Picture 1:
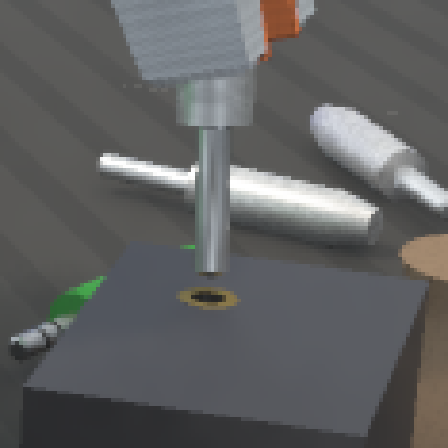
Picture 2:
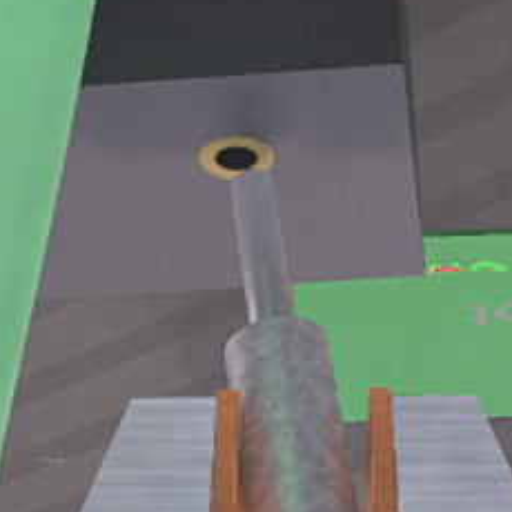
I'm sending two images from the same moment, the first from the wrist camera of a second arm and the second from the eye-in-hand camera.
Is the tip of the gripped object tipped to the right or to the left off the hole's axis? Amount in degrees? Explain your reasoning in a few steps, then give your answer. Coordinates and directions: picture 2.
Tip at (250, 178)
30 mm back along its center line: (296, 480)
If it were straight, that would be at (244, 502)
The difference has a component of 51.0 px to the right
At about 12.38 px/mm, that's 51.0 / 12.38 = 4.1 mm
Its tail end leans asin(4.1 / 30) = 8° that way, so its tip points to the left
=> 8° left
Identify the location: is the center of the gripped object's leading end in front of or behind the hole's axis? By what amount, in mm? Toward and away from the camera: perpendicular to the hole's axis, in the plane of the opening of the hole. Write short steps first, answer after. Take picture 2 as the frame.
Picture 2: tip at (250, 178), hole at (236, 158)
Picture 1: tip at (210, 274), hole at (208, 298)
Let g be the gap along the axis, d the offset away from picture 2's camera, and s the offset to the right in picture 2
s ≈ 1.4 mm
In picture 2 it looks 1.8 mm out along the axis: 0.84 g + 0.54 d = 1.8
In picture 1 it looks 0.0 mm across the axis (right is positive): 0.95 d + 0.31 s = 0.0
Solving: g = 2.4 mm, d = -0.5 mm
=> 0.5 mm in front
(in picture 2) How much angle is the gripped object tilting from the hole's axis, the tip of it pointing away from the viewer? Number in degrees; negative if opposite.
6
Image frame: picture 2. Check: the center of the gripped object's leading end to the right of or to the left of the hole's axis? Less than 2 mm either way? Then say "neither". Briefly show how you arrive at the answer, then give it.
Tip at (250, 178), hole at (236, 158)
Gap along the axis ≈ 2.4 mm
Pushed straight in, it lands at (251, 155)
Its miss has a component of 14.8 px to the right
Scale that way ≈ 10.44 px/mm
Offset = 14.8 / 10.44 = 1.4 mm
=> neither
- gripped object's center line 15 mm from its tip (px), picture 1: (213, 148)
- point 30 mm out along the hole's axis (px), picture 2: (227, 474)
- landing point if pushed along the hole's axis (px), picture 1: (209, 294)
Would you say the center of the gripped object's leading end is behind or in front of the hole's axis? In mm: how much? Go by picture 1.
1.5 mm behind
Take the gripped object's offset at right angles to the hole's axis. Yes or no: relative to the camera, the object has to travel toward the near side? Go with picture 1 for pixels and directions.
Yes
